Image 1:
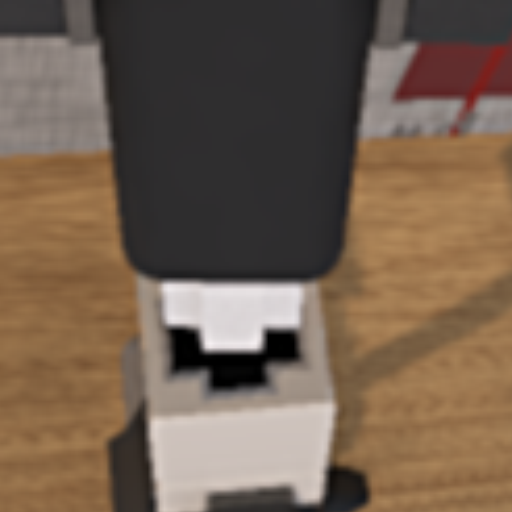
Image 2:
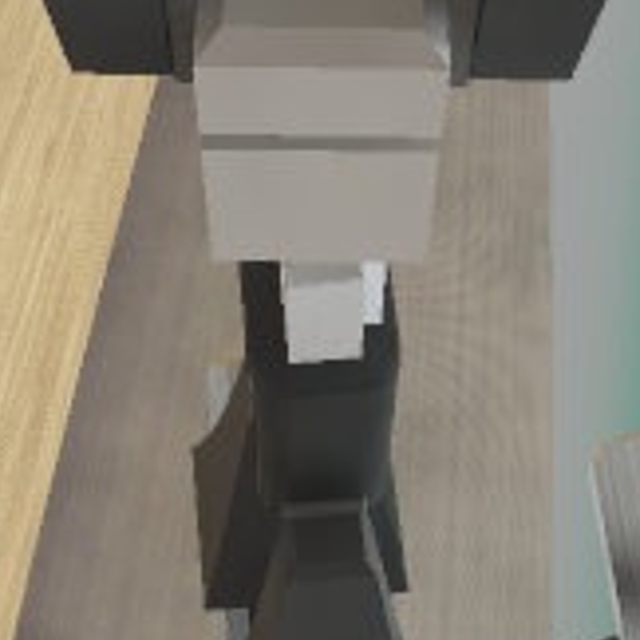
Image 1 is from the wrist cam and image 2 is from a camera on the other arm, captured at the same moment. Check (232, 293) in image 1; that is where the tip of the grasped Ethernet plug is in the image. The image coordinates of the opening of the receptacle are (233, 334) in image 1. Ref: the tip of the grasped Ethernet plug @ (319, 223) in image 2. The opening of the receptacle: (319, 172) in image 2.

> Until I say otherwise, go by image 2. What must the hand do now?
Twist the grasped Ethernet plug 6.5° counterclockwise, as seen from its back end. Then slide it straight in.
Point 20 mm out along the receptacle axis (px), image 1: (234, 228)
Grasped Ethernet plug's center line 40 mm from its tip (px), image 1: (235, 23)
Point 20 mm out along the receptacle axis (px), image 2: (318, 290)
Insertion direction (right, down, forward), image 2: [0.03, -0.51, -0.86]
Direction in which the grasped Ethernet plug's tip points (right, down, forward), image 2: [0.03, -0.50, -0.86]
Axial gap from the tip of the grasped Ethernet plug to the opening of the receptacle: 8.3 mm
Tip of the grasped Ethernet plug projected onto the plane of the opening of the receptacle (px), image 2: (320, 171)
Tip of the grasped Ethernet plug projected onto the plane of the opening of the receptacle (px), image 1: (232, 334)
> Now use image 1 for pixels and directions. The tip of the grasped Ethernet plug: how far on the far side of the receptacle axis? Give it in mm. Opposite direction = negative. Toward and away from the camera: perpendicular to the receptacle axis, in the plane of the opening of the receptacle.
-0.1
